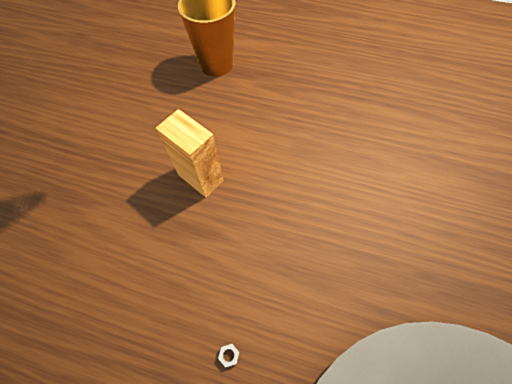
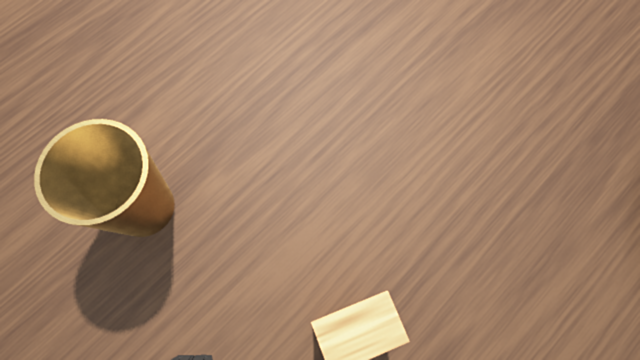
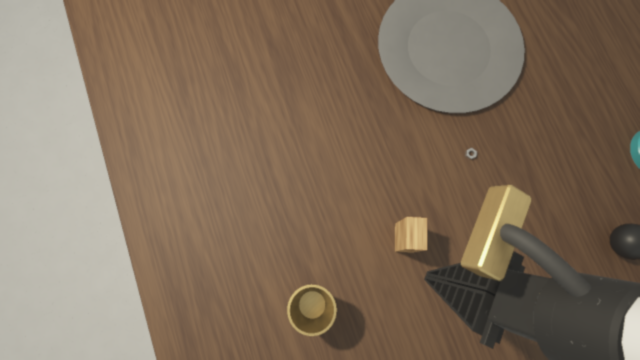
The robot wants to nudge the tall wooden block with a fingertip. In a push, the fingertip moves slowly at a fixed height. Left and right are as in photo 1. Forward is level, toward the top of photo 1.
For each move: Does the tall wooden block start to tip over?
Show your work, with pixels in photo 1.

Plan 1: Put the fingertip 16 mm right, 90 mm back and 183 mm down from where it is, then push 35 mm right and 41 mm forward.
Center of mass: (193, 157)
Path: (175, 208) to (210, 175)
The push is 9 mm up, and the edge of the base is 16 mm past the center of mass.
Tipping takes table friction over about 1.8, and most tables have less.
Answer: No
